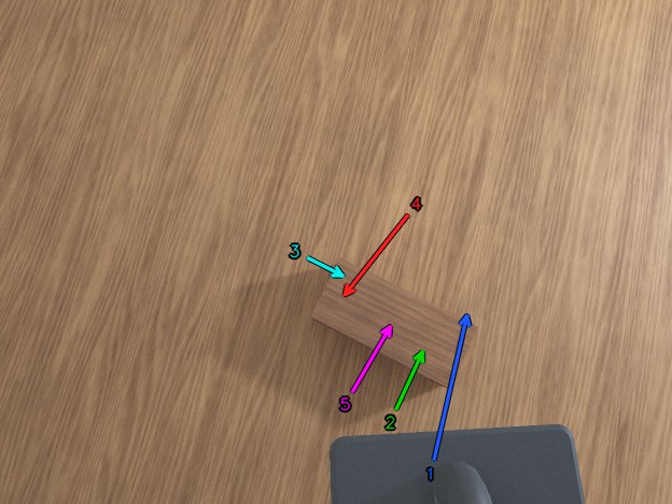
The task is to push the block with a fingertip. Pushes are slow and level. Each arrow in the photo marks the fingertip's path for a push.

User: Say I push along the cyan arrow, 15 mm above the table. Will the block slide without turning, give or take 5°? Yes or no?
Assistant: Yes
